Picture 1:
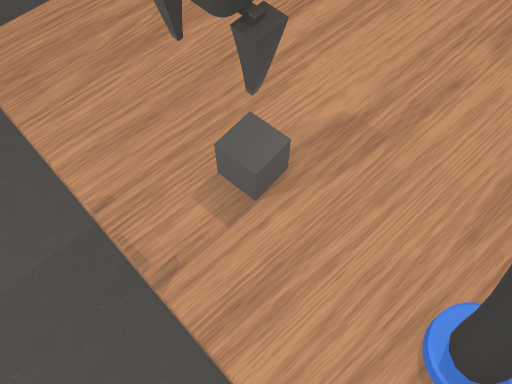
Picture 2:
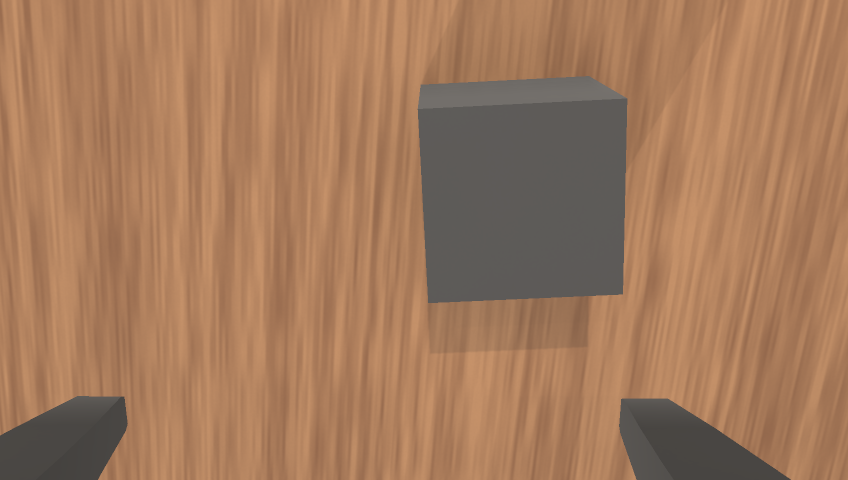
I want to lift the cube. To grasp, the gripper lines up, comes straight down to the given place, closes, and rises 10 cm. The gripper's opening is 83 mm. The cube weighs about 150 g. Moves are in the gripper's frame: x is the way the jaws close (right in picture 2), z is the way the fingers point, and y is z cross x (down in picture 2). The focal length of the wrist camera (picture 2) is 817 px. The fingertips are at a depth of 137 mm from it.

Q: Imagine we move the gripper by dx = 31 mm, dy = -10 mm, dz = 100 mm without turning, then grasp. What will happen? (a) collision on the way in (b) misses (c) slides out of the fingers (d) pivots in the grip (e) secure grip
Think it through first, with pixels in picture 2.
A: Open fingertips: (358, 202) and (654, 203)
Their height above the table: 47 mm
Way in: clear.
The fingers overlap it by 7 mm from their tips.
Width at the pads: 54 mm
Once gripped, the pads press on it head-on.
Weight: about 150 g
Center of mass: (514, 181), 2 mm horizontally from the middle of where it's gripped
The pads can hold that.
Answer: e
